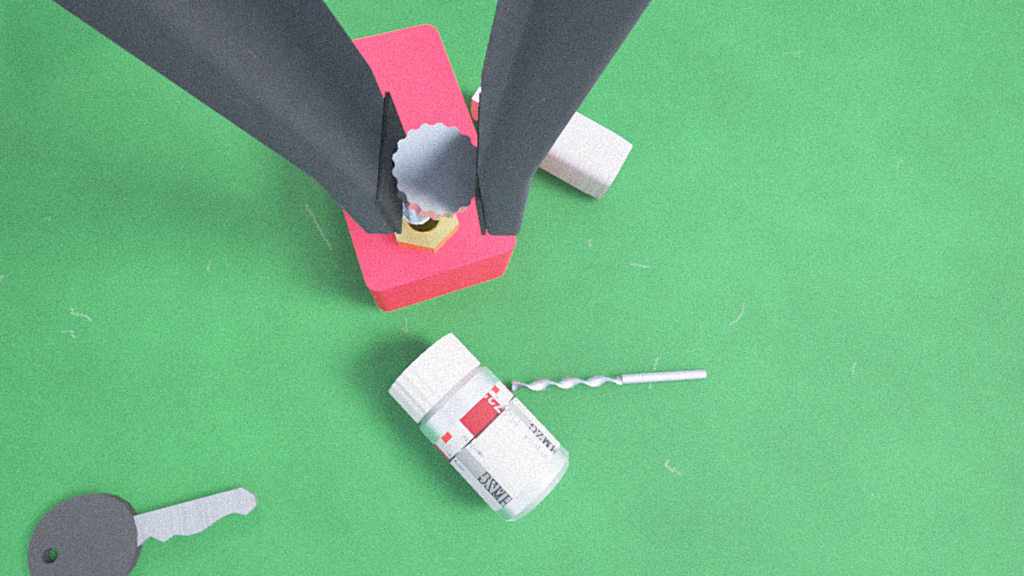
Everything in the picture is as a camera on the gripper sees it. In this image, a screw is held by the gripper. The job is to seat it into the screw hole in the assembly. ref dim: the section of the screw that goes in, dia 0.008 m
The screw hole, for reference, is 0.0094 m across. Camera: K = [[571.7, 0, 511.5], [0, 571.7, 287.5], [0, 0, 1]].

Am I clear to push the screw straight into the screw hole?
Not yet. Tilt the screw's upper end 9° to the left and 10° away from the viewer, pivoting on its tip. Shift the screw 1.6 mm to the right. Then guide it straight in.
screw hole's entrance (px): [422, 215]
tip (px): [416, 210]
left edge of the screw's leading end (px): [401, 211]
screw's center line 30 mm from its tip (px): [433, 179]
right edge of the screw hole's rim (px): [439, 213]
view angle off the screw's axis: 15°
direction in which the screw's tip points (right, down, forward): [-0.29, 0.09, 0.95]
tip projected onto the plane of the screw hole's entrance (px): [417, 216]
